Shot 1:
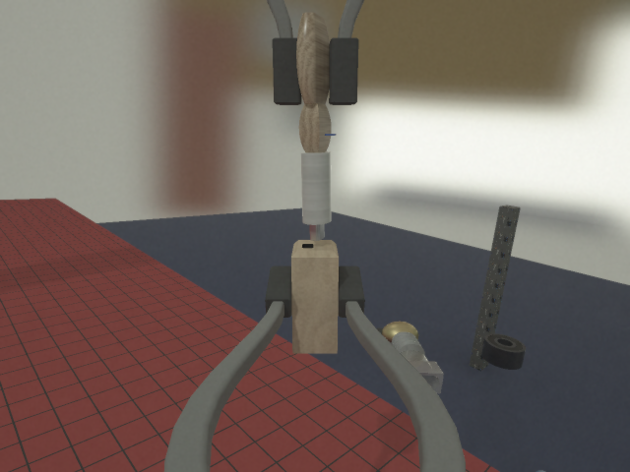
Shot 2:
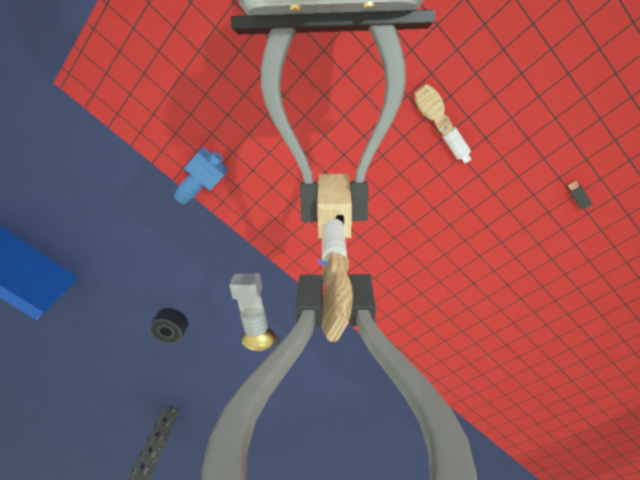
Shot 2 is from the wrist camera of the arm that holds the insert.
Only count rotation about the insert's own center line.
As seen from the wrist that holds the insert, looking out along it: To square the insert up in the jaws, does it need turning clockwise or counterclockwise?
counterclockwise
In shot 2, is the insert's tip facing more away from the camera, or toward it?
away
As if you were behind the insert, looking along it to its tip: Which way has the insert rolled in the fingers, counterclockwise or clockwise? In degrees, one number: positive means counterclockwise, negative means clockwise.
-24
